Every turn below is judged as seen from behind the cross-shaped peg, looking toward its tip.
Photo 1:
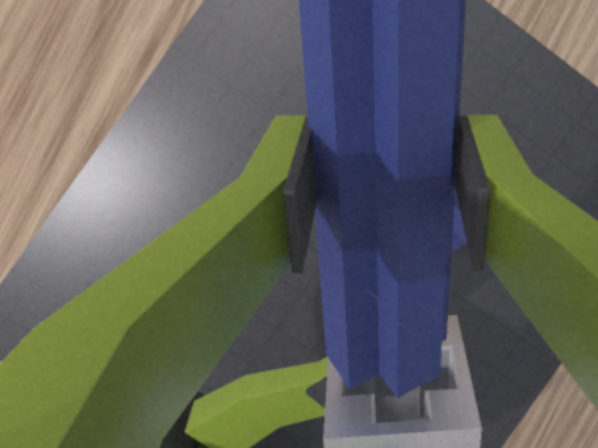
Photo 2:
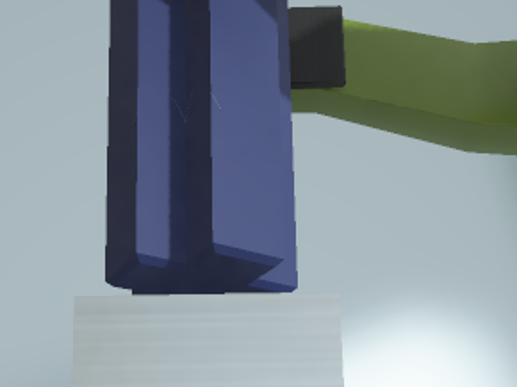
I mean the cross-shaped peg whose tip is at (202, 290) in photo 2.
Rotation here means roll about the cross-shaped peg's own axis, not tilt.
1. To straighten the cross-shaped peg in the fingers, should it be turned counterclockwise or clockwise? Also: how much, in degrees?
32° clockwise
